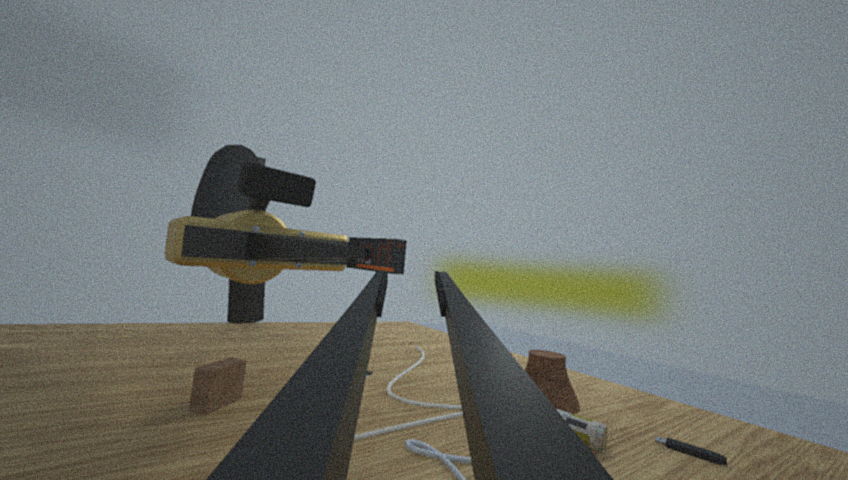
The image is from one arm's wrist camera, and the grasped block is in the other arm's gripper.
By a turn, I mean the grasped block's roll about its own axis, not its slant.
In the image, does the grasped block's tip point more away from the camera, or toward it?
toward
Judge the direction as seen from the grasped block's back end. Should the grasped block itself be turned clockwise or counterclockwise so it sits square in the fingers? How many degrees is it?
0 deg
